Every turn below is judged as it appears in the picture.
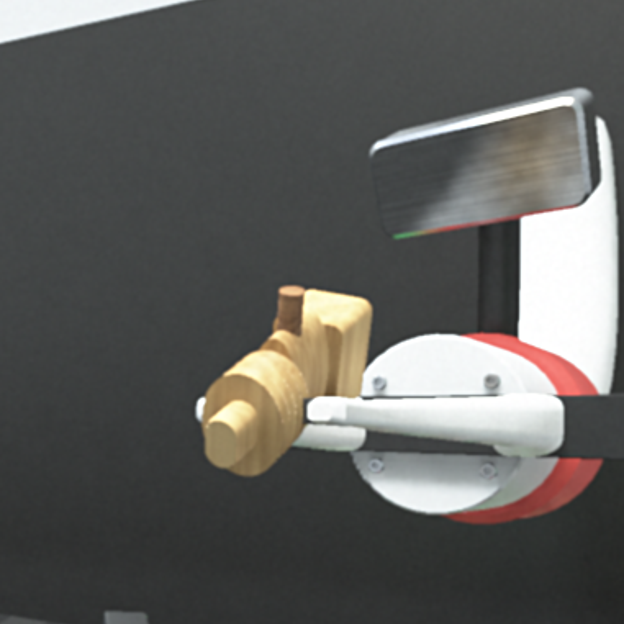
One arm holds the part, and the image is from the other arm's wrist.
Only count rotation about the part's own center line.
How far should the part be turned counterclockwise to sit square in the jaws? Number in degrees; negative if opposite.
+15
